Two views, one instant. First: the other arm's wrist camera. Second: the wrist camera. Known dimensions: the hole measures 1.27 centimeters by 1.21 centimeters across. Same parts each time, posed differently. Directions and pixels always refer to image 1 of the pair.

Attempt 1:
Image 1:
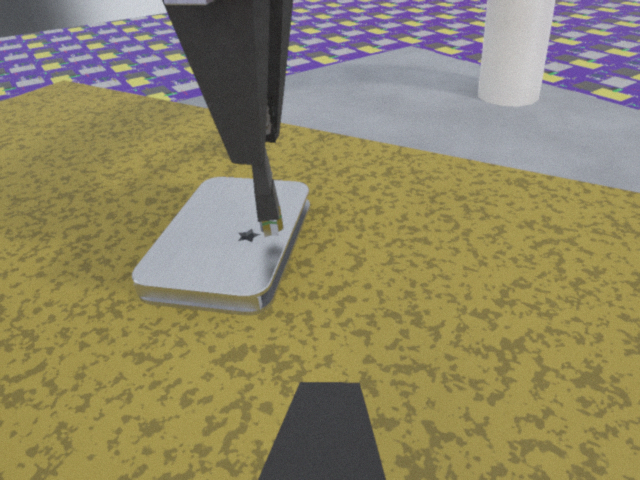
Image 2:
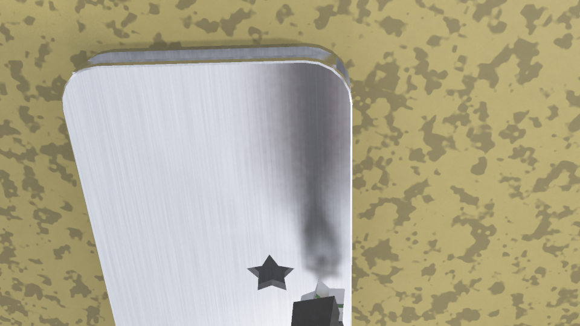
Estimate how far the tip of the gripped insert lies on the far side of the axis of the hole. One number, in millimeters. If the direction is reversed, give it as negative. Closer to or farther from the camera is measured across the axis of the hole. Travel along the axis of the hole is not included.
-7.9
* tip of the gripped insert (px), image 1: [272, 232]
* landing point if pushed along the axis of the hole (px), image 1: [273, 241]

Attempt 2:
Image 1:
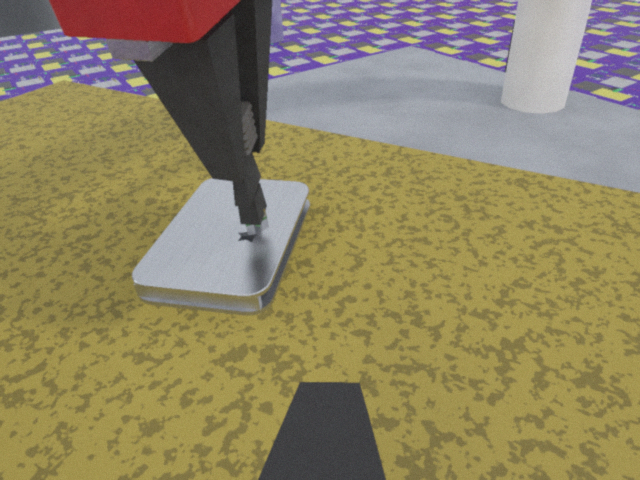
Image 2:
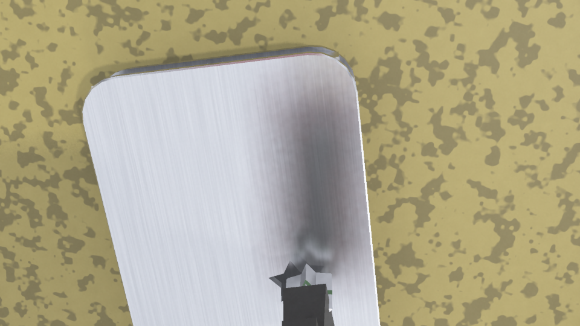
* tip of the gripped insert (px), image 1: [257, 229]
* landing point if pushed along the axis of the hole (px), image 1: [258, 234]
